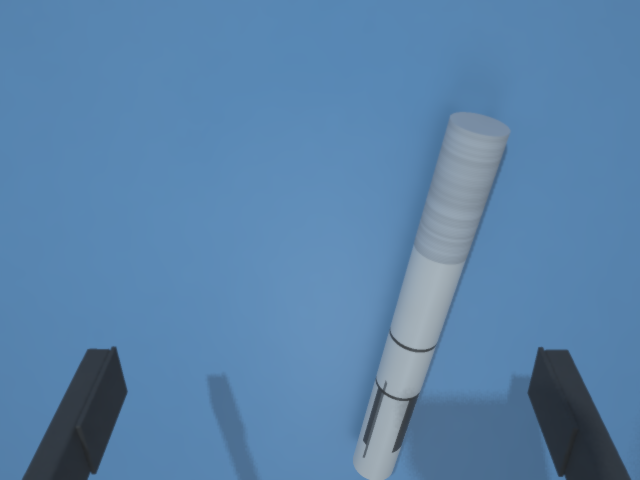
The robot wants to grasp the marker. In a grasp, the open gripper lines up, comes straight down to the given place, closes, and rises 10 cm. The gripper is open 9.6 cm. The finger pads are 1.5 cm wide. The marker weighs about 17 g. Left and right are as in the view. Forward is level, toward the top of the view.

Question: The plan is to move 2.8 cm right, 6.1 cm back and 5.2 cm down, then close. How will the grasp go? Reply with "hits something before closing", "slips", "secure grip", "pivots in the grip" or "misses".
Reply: secure grip
